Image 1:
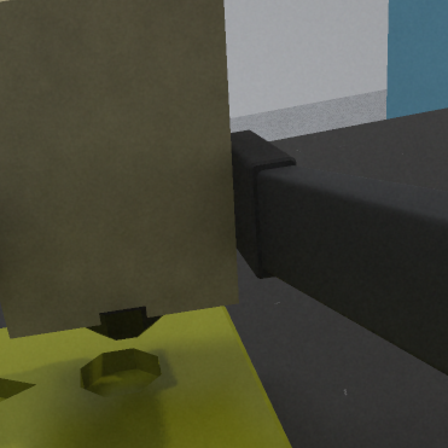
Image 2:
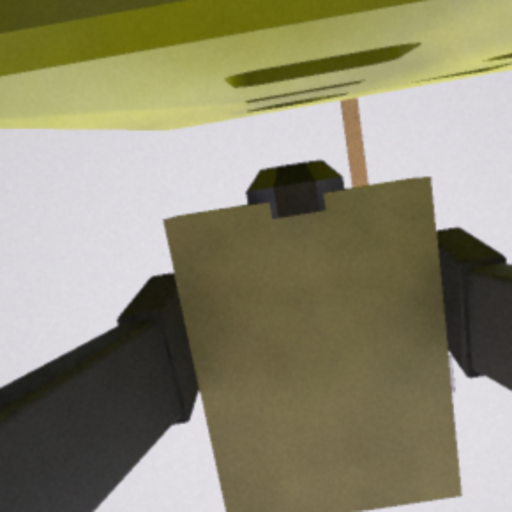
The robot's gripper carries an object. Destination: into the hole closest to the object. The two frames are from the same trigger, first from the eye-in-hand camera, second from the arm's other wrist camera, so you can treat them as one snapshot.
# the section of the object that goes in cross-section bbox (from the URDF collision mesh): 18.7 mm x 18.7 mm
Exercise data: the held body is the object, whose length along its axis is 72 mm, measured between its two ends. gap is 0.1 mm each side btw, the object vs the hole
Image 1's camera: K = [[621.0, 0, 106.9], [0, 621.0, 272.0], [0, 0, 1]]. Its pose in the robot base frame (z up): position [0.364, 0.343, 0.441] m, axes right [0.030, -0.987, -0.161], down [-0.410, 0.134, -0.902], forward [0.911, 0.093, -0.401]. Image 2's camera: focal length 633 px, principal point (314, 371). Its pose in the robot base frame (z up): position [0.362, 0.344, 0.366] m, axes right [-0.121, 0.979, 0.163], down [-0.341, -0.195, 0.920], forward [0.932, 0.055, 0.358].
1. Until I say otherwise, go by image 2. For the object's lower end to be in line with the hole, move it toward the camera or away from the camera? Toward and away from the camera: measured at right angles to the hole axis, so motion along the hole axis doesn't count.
Toward
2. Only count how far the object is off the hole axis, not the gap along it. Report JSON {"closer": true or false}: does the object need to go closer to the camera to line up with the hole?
{"closer": true}
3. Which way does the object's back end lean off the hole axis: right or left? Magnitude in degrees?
Left, 1 deg
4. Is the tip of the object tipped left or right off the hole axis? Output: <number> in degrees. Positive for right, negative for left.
1
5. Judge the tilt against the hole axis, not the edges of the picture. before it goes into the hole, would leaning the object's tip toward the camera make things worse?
no
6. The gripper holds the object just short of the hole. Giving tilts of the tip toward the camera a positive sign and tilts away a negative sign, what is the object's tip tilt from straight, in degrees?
-4°
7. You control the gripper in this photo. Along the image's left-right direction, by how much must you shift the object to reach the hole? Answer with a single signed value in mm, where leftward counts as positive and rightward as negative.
-3.0 mm
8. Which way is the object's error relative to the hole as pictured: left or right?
Left
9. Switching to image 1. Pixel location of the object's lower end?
(124, 324)
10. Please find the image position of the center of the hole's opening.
(119, 371)
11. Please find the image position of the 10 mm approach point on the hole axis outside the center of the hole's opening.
(113, 334)
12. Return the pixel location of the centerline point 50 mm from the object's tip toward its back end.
(91, 109)
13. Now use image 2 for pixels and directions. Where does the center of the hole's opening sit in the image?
(297, 102)
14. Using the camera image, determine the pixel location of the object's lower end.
(291, 164)
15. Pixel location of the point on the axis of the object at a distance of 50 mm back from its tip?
(328, 405)
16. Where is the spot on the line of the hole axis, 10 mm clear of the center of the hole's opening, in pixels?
(306, 159)
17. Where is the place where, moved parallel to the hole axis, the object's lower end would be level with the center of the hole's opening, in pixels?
(281, 106)
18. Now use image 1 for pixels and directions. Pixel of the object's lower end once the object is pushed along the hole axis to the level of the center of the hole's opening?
(131, 362)
